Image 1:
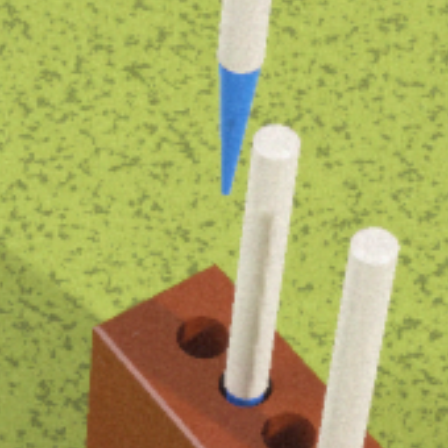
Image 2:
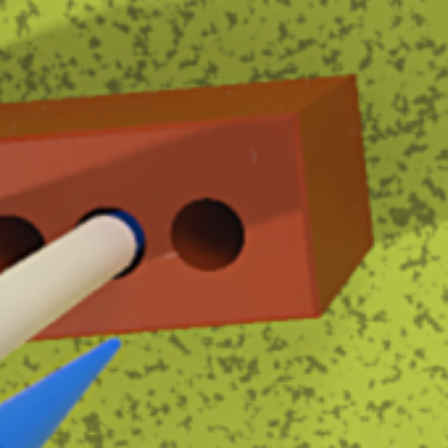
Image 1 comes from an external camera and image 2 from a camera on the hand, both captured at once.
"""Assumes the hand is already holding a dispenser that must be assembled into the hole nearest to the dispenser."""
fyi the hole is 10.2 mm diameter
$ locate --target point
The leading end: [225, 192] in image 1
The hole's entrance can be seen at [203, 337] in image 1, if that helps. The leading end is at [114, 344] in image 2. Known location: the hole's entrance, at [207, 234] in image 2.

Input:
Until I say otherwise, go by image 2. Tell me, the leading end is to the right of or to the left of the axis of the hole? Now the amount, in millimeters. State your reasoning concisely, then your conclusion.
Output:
Leading end at [114, 344], hole at [207, 234]
Gap along the axis ≈ 38.7 mm
Pushed straight in, it lands at [218, 253]
Its miss has a component of 9.9 px to the right
Scale that way ≈ 7.37 px/mm
Offset = 9.9 / 7.37 = 1.3 mm
=> Right, 1.3 mm

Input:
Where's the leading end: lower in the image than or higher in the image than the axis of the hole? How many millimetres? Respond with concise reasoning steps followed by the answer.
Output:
Leading end at [114, 344], hole at [207, 234]
Gap along the axis ≈ 38.7 mm
Pushed straight in, it lands at [218, 253]
Its miss has a component of 18.3 px toward the bottom of the picture
Scale that way ≈ 7.21 px/mm
Offset = 18.3 / 7.21 = 2.5 mm
=> Lower, 2.5 mm
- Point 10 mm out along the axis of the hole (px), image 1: [206, 304]
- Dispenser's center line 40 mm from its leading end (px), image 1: [243, 35]
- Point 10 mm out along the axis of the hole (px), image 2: [184, 253]
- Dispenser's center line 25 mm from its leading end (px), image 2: [13, 432]
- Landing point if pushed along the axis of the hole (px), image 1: [211, 327]
